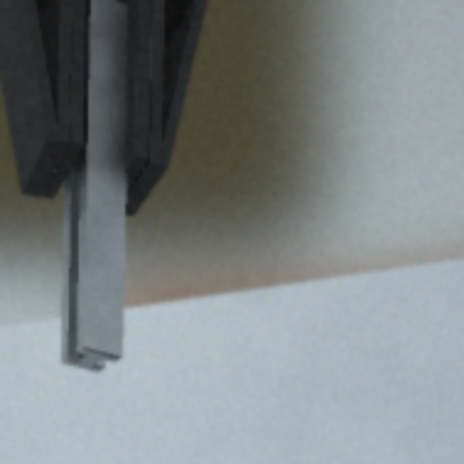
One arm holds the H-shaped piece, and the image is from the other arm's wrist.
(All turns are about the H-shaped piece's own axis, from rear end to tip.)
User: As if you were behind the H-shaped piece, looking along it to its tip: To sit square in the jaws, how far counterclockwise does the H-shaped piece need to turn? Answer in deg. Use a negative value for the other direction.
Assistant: -13
